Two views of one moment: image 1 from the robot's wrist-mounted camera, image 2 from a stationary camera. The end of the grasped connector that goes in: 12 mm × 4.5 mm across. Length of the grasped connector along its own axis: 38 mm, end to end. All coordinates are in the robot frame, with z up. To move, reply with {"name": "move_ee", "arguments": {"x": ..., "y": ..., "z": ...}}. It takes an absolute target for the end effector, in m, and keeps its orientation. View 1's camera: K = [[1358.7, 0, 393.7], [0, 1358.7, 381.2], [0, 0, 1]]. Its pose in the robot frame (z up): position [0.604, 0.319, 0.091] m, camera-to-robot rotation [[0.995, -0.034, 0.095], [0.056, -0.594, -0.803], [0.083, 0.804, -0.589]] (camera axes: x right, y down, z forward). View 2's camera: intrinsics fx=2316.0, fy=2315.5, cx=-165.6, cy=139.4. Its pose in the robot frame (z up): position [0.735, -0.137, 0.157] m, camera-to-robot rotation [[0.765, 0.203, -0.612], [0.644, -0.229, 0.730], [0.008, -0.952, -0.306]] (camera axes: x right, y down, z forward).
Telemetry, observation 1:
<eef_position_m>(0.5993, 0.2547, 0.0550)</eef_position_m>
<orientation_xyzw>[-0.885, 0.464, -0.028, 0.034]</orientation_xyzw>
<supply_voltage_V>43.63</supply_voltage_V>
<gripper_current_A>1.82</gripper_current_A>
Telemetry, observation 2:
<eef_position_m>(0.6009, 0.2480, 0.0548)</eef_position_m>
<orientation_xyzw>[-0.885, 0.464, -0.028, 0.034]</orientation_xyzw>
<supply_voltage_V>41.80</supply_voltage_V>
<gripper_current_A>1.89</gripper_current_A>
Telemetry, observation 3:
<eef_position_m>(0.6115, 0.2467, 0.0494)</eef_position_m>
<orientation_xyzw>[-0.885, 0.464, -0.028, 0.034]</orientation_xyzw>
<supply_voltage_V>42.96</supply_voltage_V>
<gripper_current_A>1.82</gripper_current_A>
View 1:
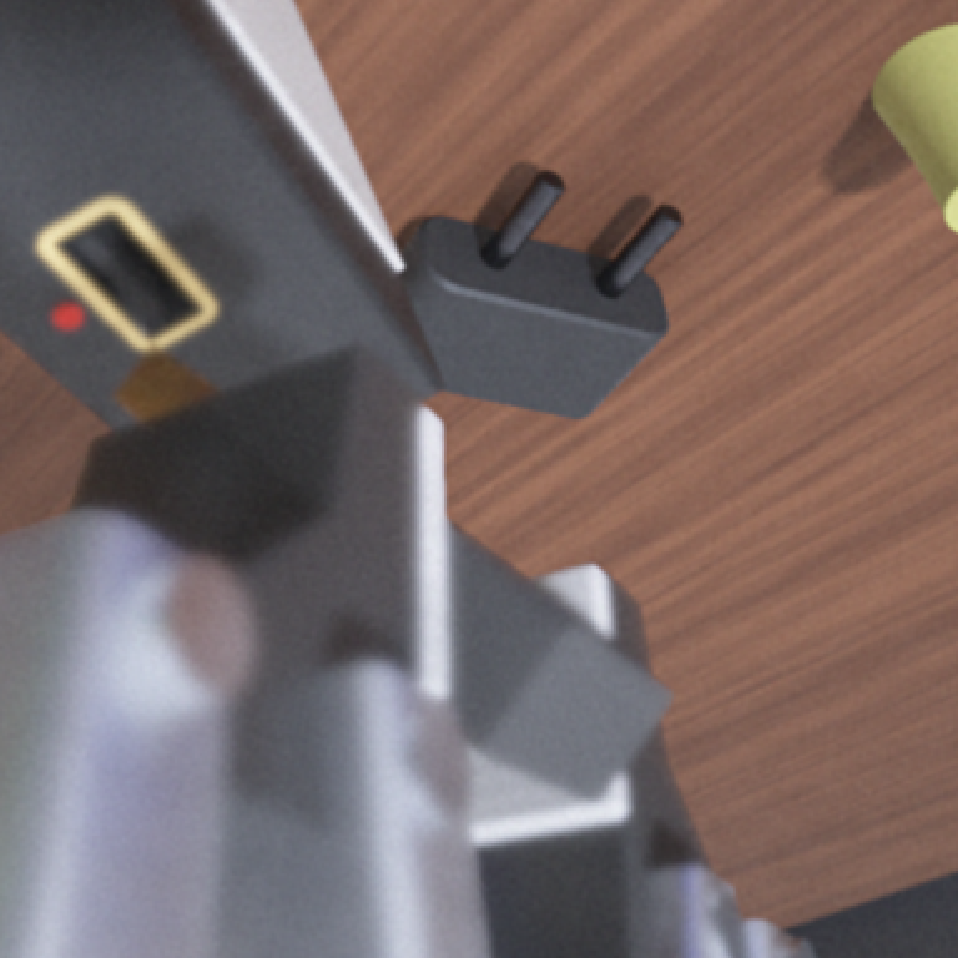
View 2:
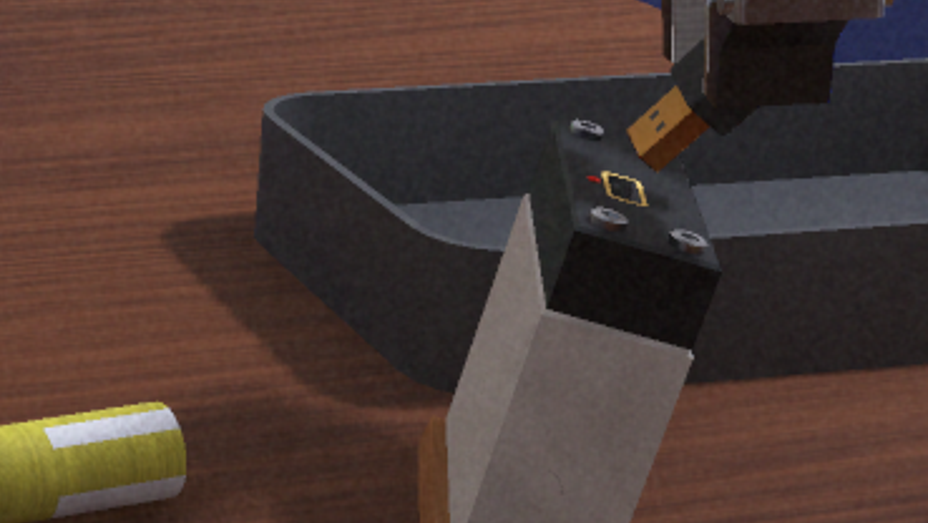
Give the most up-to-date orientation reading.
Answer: [-0.885, 0.464, -0.028, 0.034]
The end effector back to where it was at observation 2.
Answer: {"name": "move_ee", "arguments": {"x": 0.6009, "y": 0.2480, "z": 0.0548}}
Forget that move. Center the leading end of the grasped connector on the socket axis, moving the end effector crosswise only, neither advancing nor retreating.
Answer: {"name": "move_ee", "arguments": {"x": 0.6096, "y": 0.2512, "z": 0.0493}}
